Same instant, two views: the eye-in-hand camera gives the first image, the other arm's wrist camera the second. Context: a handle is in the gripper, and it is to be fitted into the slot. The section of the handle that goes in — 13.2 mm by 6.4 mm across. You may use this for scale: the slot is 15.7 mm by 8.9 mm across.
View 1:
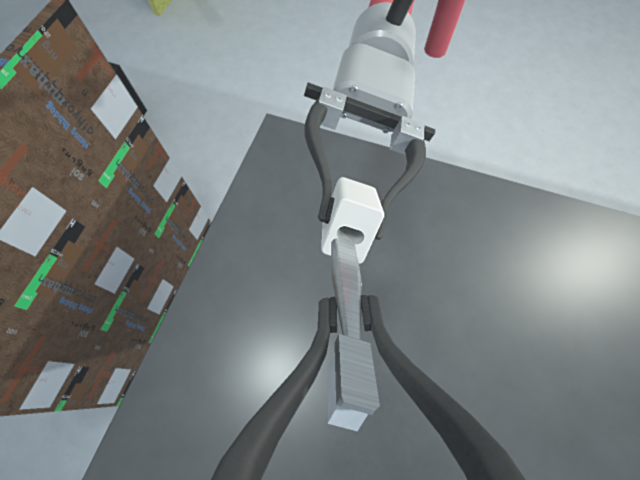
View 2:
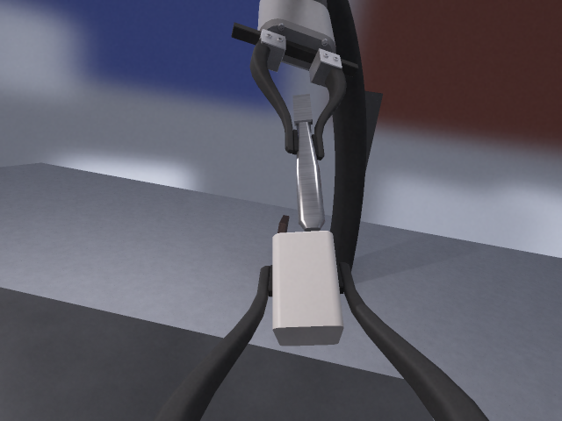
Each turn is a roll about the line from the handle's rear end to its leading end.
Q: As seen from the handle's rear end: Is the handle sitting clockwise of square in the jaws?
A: yes

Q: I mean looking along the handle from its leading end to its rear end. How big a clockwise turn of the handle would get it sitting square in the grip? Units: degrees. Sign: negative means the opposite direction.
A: 25.4

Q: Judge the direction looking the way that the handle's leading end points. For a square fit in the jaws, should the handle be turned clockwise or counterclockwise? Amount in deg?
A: 25.4° counterclockwise
